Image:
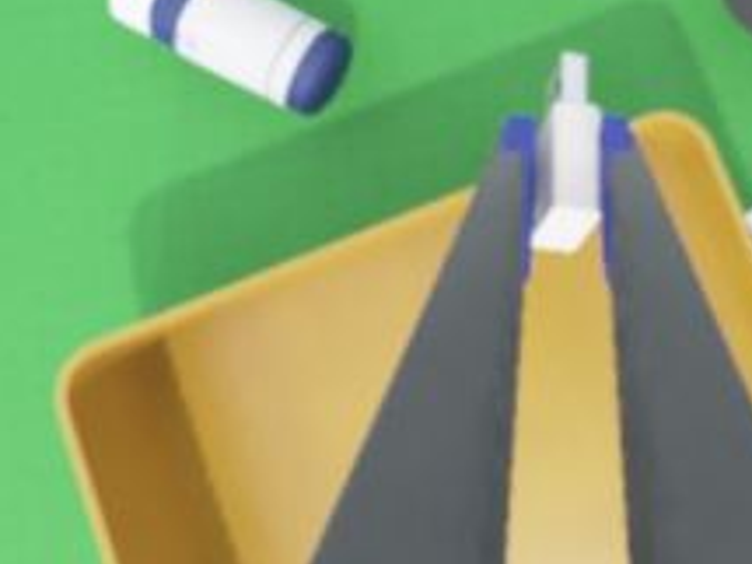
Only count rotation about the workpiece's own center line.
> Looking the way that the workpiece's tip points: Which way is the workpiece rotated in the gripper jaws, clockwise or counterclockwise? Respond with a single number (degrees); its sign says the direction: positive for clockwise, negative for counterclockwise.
15.7
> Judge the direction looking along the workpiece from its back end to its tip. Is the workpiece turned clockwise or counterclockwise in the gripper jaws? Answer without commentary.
clockwise
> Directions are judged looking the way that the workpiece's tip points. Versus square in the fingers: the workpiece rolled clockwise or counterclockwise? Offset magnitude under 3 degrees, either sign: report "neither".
clockwise
